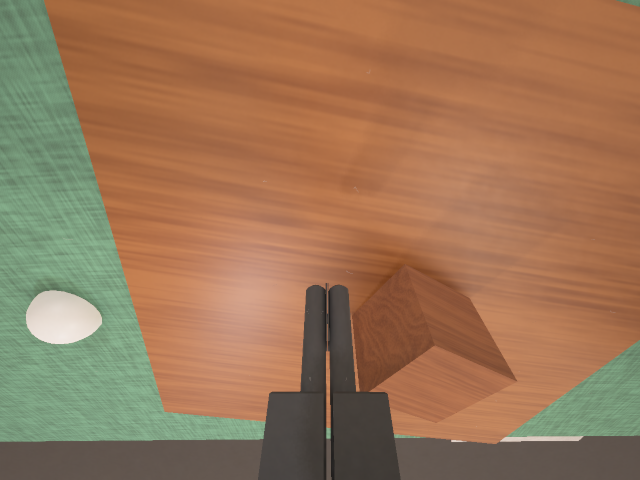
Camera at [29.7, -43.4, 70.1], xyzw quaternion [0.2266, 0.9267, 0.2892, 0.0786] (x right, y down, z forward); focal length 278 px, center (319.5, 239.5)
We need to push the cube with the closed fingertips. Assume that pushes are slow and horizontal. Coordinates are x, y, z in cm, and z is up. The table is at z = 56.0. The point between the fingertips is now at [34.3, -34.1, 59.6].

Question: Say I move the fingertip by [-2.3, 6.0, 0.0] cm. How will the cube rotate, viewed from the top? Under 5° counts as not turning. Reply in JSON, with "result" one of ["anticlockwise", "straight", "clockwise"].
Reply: {"result": "straight"}

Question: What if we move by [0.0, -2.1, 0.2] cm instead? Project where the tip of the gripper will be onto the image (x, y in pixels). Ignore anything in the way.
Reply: [307, 263]

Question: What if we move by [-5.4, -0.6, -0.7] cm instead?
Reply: [420, 233]
